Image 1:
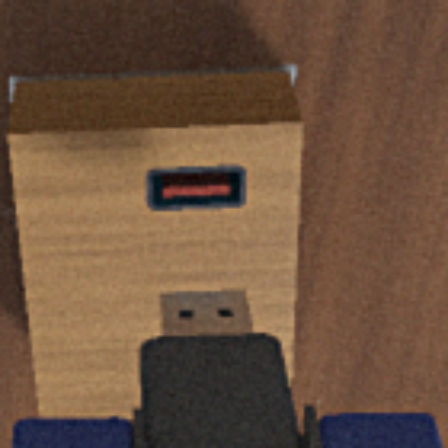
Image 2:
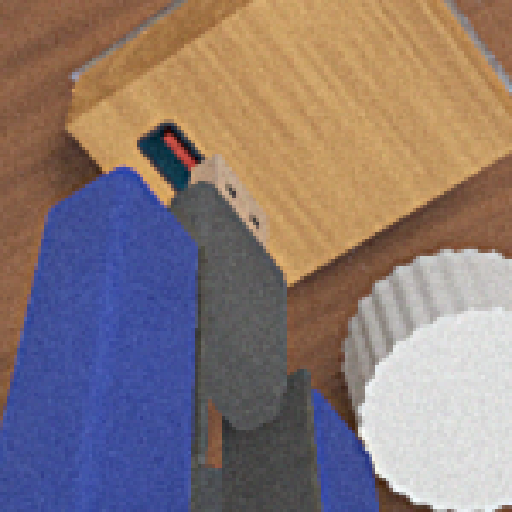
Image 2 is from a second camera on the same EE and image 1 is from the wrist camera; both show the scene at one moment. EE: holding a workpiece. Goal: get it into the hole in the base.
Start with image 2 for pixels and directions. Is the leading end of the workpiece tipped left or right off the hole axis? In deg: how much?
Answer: 1° right

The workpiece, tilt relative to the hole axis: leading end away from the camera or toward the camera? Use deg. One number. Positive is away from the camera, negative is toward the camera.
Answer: +1

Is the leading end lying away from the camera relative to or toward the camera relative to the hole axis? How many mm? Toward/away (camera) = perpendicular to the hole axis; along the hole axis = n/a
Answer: 5.4 mm toward

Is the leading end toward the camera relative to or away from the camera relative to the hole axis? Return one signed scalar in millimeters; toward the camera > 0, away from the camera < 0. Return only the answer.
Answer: +5.4
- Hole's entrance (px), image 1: [196, 188]
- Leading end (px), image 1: [202, 303]
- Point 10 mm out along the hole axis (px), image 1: [199, 224]
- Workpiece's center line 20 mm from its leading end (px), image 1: [214, 392]
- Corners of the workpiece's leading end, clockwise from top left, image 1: [158, 291], [246, 288], [244, 315], [159, 318]
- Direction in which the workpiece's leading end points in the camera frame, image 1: [-0.05, -0.61, 0.79]
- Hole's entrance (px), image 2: [181, 165]
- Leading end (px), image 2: [230, 192]
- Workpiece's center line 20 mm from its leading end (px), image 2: [225, 276]
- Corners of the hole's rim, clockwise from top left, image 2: [140, 143], [169, 124], [222, 186], [193, 205]
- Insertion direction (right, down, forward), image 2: [0.02, -0.39, 0.92]
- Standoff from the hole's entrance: 16.4 mm
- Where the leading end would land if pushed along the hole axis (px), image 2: [230, 134]
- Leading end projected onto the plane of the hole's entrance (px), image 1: [196, 240]
